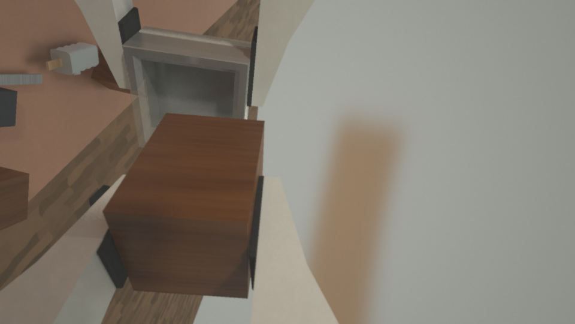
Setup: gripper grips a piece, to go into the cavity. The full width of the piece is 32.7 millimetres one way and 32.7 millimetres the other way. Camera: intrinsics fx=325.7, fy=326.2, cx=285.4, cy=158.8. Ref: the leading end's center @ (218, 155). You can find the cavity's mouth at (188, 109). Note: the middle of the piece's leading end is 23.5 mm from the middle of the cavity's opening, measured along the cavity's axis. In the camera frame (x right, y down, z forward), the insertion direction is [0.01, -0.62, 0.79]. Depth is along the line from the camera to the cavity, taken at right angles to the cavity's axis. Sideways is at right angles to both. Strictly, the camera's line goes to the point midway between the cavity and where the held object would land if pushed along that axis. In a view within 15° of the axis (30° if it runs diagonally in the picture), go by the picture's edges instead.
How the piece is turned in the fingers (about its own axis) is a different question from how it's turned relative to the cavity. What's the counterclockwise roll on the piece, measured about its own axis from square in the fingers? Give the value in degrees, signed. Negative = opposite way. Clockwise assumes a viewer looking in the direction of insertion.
-3

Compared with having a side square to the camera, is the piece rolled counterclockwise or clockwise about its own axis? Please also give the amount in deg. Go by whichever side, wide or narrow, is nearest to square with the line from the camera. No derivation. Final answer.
17 degrees counterclockwise

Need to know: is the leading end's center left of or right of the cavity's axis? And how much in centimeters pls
1.6 cm right

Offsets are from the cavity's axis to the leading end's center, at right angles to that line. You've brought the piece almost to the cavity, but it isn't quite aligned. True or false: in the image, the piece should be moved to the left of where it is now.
True

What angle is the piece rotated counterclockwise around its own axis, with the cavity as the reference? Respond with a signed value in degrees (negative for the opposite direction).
+4

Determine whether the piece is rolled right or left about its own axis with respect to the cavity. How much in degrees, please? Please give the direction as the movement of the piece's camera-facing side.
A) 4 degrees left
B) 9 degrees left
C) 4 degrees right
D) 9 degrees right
A

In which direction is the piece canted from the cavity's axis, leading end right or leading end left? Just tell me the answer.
Right

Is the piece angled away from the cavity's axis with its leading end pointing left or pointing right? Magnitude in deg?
2 degrees right

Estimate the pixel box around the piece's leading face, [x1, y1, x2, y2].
[166, 112, 264, 191]

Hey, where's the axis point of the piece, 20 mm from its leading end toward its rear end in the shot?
(205, 194)

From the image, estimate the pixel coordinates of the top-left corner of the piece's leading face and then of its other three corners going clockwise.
(166, 112), (264, 120), (261, 191), (178, 185)

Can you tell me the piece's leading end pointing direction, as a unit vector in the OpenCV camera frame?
[0.03, -0.61, 0.79]

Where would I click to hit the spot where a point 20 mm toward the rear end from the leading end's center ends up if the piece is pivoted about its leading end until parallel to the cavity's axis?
(207, 194)

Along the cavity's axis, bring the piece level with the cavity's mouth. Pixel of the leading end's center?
(227, 121)
